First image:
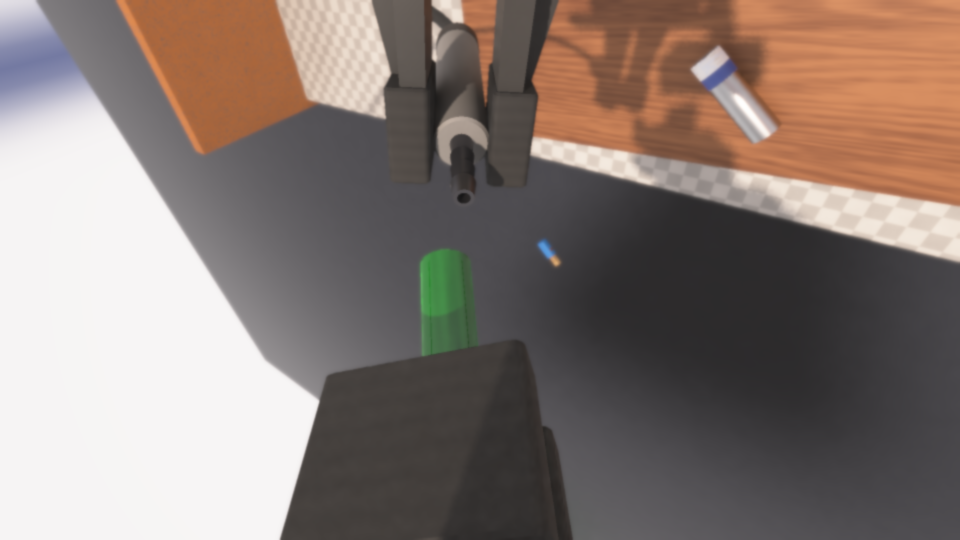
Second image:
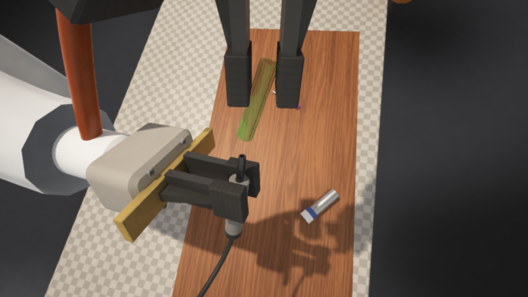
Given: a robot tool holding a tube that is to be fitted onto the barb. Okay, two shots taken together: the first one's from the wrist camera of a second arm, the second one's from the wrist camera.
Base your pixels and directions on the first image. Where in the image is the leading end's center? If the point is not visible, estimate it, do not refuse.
(445, 262)

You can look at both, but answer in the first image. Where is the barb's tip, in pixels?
(463, 198)

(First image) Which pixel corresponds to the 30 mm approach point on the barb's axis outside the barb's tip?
(469, 328)

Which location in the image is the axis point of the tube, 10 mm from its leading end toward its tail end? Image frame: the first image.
(448, 315)

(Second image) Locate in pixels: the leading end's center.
(244, 136)

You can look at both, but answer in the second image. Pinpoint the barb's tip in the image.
(242, 156)

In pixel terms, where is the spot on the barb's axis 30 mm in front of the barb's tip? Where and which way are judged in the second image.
(248, 109)

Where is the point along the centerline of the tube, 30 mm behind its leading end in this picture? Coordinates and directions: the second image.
(262, 83)

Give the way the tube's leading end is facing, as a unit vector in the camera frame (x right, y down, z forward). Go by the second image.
[-0.30, 0.75, 0.59]

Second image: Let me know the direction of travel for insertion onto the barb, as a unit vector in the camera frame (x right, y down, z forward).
[-0.14, 0.79, 0.60]

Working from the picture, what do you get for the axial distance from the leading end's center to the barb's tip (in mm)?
16.0 mm

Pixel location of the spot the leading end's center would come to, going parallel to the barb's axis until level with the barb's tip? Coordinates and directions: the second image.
(241, 160)

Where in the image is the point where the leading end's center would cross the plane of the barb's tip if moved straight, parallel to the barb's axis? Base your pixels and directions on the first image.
(445, 202)

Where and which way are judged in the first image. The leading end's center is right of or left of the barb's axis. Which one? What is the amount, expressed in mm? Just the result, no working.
left, 3.5 mm

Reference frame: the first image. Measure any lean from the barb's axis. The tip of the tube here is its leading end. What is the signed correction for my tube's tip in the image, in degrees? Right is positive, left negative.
2°

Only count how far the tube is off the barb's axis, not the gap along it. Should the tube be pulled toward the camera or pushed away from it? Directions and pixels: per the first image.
pulled

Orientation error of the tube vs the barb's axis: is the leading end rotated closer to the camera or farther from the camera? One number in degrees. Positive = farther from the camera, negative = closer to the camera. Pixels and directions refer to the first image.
-9

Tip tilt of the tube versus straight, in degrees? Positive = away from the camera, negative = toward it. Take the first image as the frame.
-9°

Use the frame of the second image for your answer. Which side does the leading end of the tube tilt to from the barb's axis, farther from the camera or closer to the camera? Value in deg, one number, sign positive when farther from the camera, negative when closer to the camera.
0
